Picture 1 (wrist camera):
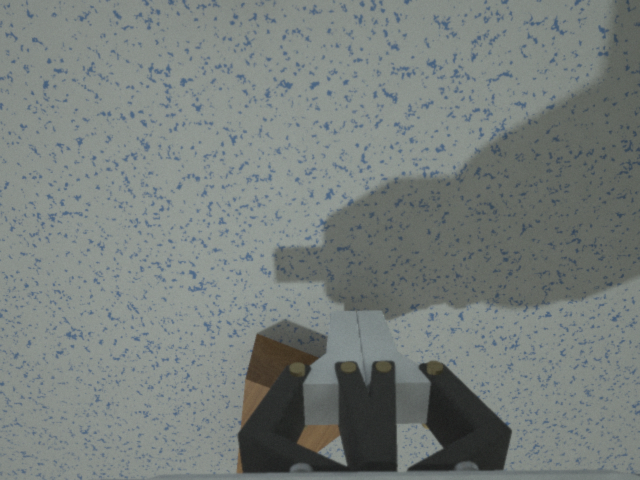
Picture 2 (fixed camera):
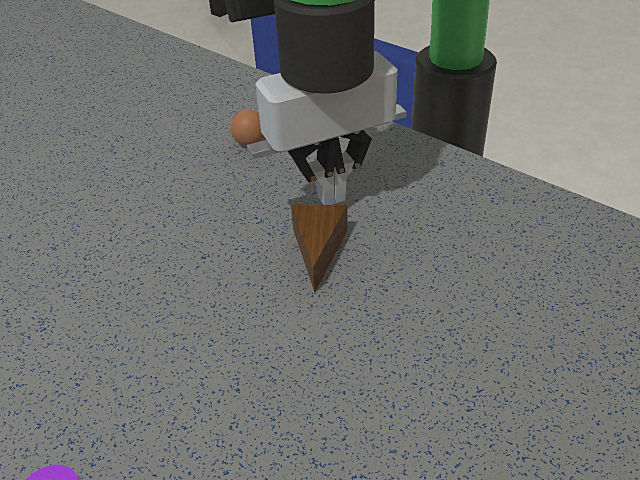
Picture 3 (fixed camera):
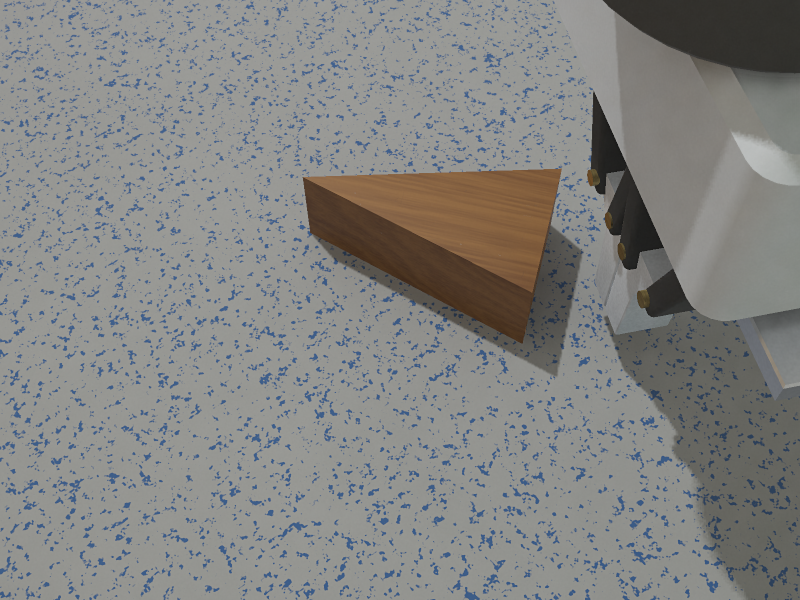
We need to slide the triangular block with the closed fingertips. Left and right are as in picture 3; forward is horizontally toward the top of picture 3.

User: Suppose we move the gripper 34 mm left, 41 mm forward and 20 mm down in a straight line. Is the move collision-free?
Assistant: No
